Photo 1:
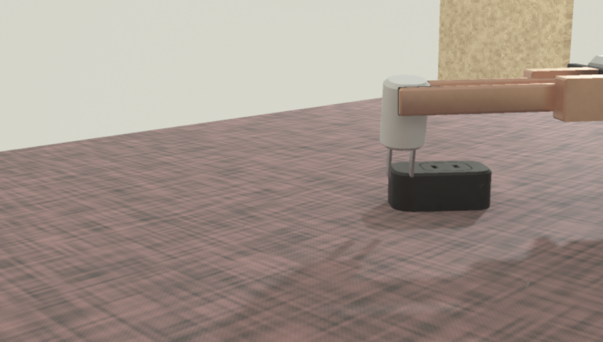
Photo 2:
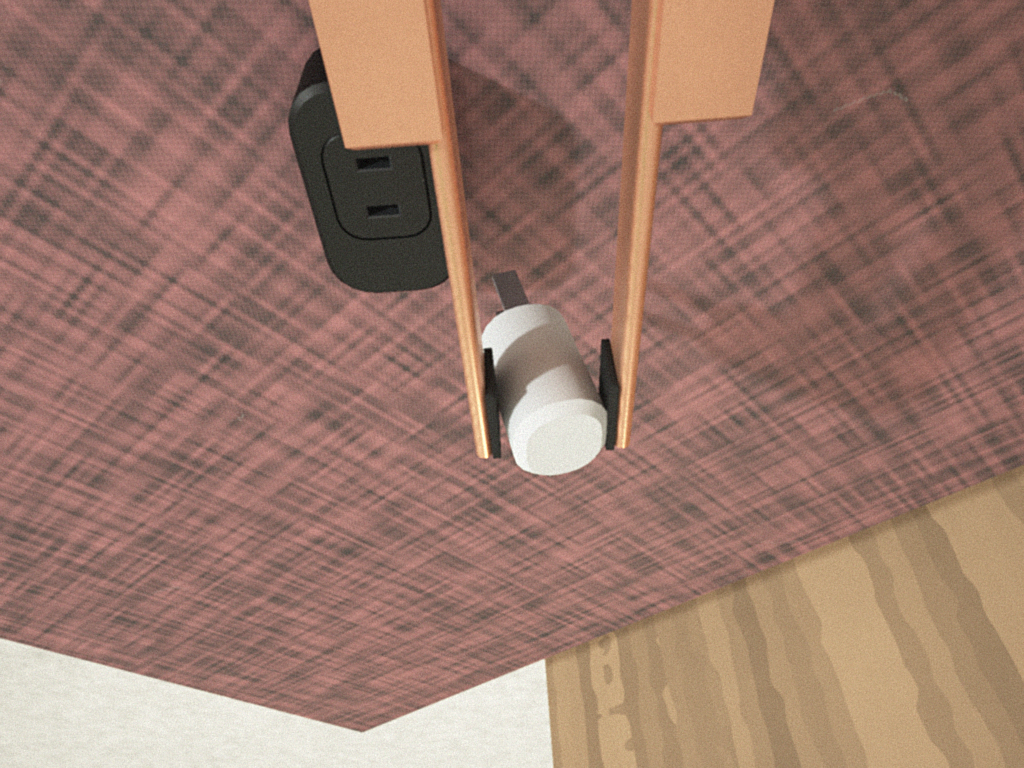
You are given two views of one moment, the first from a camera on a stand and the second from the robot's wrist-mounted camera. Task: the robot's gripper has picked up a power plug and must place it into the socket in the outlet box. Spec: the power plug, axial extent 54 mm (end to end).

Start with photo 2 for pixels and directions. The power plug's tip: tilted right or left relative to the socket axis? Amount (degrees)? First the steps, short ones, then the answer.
Tip at (505,292)
50 mm back along its center line: (558,431)
If it were straight, that would be at (514,439)
The difference has a component of 43.3 px right
At about 4.51 px/mm, that's 43.3 / 4.51 = 9.6 mm
Its back end leans asin(9.6 / 50) = 11° that way, so its tip points left
Answer: Left, 11°
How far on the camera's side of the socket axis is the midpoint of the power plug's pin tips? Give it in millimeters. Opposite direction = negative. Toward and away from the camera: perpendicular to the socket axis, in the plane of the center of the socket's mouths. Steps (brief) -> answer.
Photo 2: tip at (505,292), socket at (378,188)
Photo 1: tip at (399,175), socket at (445,166)
Let g be the gap along the axis, d the offset away from photo 2's camera, and s the offset to the right in photo 2
s ≈ 32.2 mm
In photo 2 it looks 20.4 mm out along the axis: 0.54 g + 0.83 d - 0.14 s = 20.4
In photo 1 it looks -5.7 mm out along the axis: 0.98 g - 0.03 d - 0.21 s = -5.7
Solving: g = 2.0 mm, d = 28.7 mm
Answer: -28.7
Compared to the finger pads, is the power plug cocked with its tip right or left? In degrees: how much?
Left, 11°
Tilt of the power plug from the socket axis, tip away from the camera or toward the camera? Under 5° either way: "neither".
neither
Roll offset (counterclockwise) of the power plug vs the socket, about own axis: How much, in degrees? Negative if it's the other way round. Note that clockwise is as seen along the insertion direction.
1
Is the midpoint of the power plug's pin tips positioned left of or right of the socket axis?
Right
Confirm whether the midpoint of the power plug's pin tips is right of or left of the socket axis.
Right
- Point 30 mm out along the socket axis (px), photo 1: (447,115)
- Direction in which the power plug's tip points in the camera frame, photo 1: [-0.01, 0.91, 0.41]
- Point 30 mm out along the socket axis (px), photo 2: (367,267)
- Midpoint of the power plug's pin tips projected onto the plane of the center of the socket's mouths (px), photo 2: (504,288)
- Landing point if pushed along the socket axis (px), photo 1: (399,178)
